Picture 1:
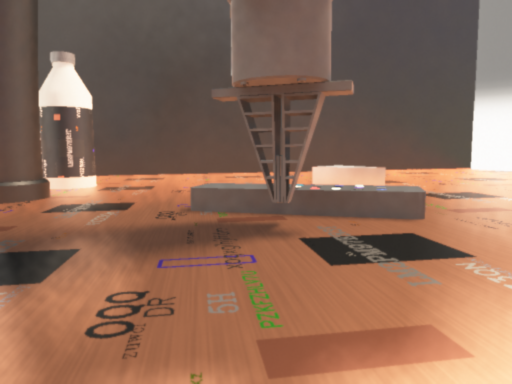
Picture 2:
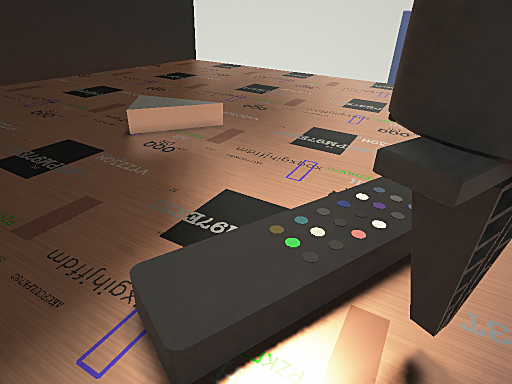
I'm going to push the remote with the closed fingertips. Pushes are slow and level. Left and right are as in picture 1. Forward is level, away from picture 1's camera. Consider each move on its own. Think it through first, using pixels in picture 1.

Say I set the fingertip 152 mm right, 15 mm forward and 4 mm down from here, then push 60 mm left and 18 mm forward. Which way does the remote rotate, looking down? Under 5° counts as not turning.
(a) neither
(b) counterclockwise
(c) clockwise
Center of mass: (301, 198)
Path: (498, 202) to (402, 200)
The line of the push goes through the center of mass.
That leaves almost no lever to turn it.
Answer: a

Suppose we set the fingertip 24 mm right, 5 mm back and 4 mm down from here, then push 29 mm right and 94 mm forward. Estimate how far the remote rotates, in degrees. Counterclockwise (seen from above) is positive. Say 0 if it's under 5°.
Center of mass: (301, 198)
Path: (320, 209) to (334, 193)
Looking along the push, its line passes 22 mm right of the center of mass.
Pushing on the right turns it counterclockwise.
Answer: 40

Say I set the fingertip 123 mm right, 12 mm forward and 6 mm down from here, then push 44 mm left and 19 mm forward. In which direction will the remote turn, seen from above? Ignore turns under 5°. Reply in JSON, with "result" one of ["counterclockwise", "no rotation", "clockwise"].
Center of mass: (301, 198)
Path: (459, 206) to (385, 203)
Looking along the push, its line passes 2 mm right of the center of mass.
That leaves almost no lever to turn it.
Answer: {"result": "no rotation"}

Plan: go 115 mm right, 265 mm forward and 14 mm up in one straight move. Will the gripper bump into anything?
Path of the gripper's tip: (281, 201) to (354, 164)
Height above the table: 14 mm to 28 mm
After 31 mm, a finger hits the remote at (292, 189).
Answer: Yes.

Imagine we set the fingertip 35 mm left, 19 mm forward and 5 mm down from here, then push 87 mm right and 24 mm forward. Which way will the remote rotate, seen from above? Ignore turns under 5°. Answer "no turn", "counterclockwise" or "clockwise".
Center of mass: (301, 198)
Path: (229, 206) to (345, 200)
Looking along the push, its line passes 20 mm right of the center of mass.
Pushing on the right turns it counterclockwise.
Answer: counterclockwise

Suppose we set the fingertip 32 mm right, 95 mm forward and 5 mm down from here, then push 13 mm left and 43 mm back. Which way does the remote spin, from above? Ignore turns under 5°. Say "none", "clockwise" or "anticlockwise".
Center of mass: (301, 198)
Path: (310, 192) to (301, 198)
The line of the push goes through the center of mass.
That leaves almost no lever to turn it.
Answer: none

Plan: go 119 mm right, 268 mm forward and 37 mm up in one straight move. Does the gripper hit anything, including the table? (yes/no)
Path of the gripper's tip: (281, 201) to (356, 147)
Height above the table: 14 mm to 51 mm
After 31 mm, a finger hits the remote at (292, 189).
Answer: yes

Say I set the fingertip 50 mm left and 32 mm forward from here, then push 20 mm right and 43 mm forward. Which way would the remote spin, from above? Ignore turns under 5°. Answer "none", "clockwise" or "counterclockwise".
Center of mass: (301, 198)
Path: (210, 196) to (240, 190)
Looking along the push, its line passes 54 mm left of the center of mass.
Pushing on the left turns it clockwise.
Answer: clockwise
